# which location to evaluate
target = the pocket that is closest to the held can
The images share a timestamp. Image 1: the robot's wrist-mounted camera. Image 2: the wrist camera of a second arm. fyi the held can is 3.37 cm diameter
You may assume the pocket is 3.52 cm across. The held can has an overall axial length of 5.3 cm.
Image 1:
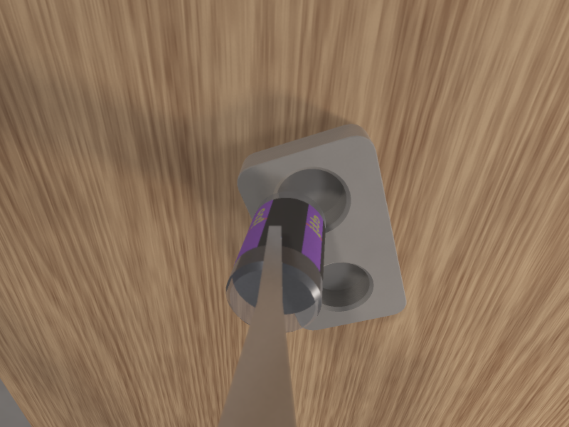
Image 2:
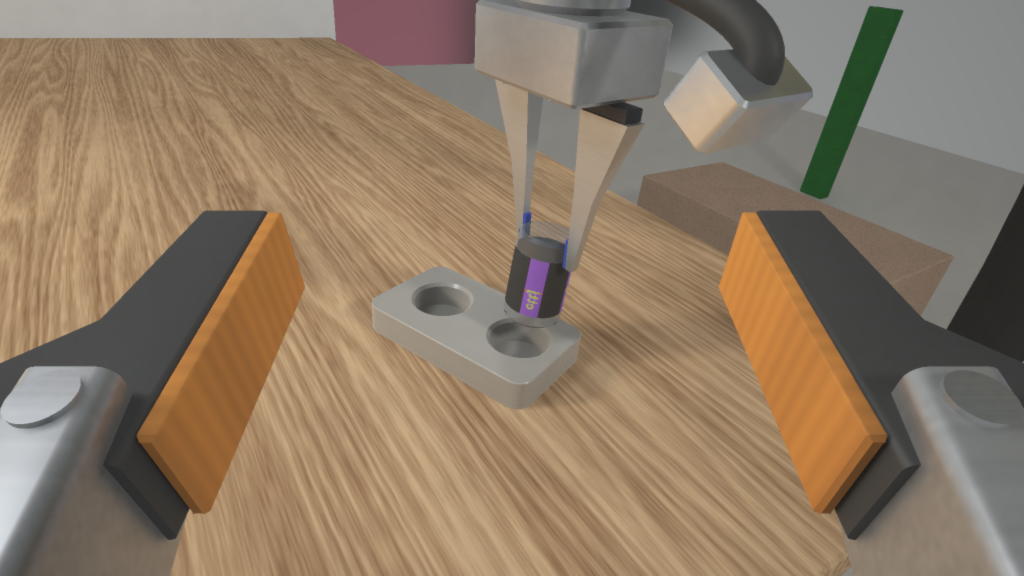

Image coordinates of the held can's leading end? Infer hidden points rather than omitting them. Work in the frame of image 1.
(290, 220)
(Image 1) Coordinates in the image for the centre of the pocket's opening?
(311, 203)
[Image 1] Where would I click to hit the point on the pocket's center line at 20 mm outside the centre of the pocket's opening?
(313, 225)
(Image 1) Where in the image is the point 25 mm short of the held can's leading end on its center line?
(283, 253)
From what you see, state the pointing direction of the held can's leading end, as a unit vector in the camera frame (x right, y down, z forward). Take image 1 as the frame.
[0.13, -0.51, 0.85]
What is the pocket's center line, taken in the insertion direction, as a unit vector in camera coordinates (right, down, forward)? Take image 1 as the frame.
[0.02, -0.52, 0.86]
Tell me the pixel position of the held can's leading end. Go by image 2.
(530, 314)
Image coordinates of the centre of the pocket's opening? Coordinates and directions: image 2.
(519, 336)
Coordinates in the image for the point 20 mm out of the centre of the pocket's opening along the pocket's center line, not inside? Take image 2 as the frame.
(522, 308)
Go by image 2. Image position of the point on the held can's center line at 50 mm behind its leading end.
(548, 236)
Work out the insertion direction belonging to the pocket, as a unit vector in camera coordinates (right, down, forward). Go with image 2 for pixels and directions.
[-0.09, 0.85, 0.52]
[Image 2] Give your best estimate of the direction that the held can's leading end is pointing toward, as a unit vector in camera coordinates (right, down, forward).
[-0.17, 0.87, 0.47]
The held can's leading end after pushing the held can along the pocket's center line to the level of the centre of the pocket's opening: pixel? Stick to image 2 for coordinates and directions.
(529, 328)
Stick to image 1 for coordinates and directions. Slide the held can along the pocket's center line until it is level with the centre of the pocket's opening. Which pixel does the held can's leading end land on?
(290, 210)
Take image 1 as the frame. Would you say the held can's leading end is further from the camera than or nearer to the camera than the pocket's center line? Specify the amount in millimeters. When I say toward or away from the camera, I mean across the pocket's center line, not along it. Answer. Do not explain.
further, 3.7 mm
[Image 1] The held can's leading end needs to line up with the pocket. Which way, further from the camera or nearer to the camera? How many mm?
nearer, 3.7 mm
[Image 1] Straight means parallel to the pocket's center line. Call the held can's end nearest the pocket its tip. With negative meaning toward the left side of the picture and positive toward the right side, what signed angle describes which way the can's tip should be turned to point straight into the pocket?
-5.9°
